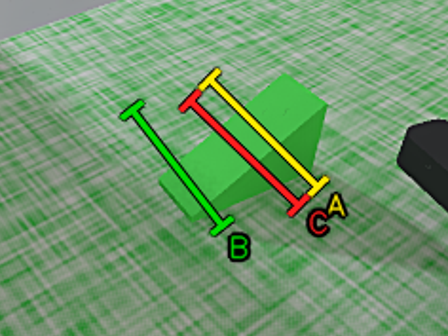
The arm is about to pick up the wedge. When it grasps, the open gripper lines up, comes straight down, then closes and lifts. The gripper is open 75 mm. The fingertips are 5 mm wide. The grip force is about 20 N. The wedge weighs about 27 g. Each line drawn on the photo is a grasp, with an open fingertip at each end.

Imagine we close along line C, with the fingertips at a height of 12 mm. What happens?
It's held firmly, and lifts cleanly.
